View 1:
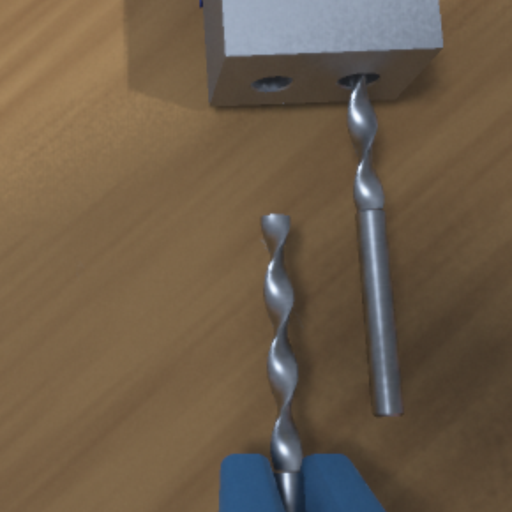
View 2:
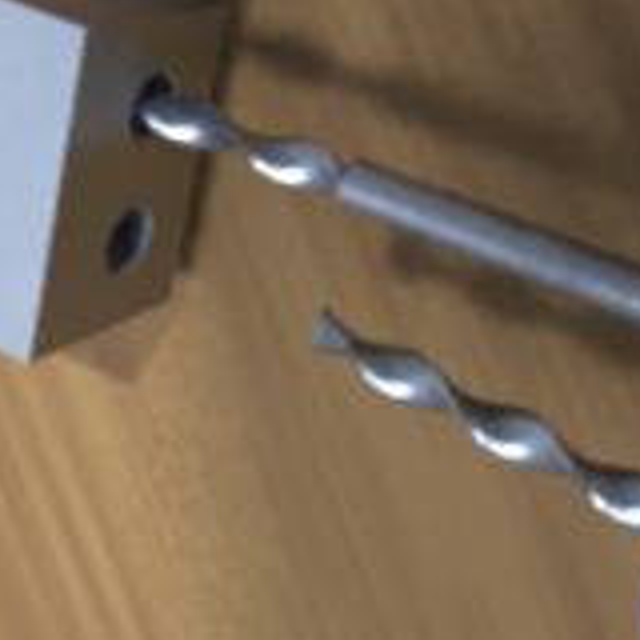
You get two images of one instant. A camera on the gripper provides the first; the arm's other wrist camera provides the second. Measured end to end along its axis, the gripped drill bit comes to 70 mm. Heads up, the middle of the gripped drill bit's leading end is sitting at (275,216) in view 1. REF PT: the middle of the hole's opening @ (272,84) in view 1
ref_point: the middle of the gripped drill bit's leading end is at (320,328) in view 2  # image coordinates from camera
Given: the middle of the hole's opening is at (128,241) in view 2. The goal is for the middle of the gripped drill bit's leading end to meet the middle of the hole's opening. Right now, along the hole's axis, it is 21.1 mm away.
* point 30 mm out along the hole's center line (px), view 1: (285,272)
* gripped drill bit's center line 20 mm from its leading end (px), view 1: (281,344)
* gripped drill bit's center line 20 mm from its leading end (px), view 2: (506,429)
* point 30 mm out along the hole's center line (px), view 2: (403,359)
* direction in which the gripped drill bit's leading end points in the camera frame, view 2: [-0.82, -0.37, 0.44]
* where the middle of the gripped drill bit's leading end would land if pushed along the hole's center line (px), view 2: (132,247)
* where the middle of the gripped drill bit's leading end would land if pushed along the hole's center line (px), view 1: (265,86)
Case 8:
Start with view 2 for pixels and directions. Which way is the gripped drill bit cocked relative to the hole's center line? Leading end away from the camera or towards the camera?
away
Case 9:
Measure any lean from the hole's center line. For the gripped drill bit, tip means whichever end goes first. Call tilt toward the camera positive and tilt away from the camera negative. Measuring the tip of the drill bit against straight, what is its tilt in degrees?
-3.7°
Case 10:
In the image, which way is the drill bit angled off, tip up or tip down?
Tip up
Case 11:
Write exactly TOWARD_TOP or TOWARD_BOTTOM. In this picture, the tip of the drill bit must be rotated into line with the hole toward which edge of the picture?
TOWARD_BOTTOM
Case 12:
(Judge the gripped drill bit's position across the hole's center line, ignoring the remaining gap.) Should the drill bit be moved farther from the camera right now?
No
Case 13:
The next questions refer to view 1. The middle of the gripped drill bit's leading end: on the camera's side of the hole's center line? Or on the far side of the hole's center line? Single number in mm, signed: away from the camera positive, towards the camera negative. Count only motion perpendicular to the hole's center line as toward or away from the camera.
+0.7
